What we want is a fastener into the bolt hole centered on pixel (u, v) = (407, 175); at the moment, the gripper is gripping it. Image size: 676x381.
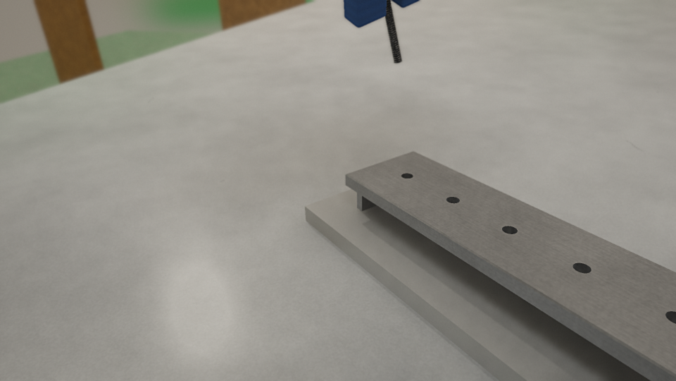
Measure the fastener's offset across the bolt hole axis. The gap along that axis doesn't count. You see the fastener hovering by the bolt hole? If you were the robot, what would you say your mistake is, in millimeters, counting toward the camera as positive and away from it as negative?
-8.0 mm
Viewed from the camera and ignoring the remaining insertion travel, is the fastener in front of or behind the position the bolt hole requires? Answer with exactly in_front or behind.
behind
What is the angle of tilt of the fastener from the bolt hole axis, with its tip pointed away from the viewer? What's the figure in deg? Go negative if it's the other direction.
8
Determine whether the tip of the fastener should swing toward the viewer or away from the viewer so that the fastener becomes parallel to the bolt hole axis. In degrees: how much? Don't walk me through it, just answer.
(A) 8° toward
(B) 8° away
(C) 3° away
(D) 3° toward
A
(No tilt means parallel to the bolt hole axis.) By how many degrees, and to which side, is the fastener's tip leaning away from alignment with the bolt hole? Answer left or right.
12 degrees, right
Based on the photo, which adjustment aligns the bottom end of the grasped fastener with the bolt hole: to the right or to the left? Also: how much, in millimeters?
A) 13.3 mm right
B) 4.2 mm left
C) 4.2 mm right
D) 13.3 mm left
C
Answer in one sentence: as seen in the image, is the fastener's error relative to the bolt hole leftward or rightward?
Its error is leftward.
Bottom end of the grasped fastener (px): (398, 62)
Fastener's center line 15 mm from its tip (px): (389, 16)
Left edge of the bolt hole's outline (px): (401, 175)
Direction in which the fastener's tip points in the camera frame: [0.25, 0.80, 0.54]
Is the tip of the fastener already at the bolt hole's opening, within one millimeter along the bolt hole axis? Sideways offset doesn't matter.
No
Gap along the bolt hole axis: 37.6 mm
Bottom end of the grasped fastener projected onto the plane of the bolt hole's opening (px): (395, 165)
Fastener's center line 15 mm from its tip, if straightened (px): (399, 13)
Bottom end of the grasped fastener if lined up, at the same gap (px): (411, 68)
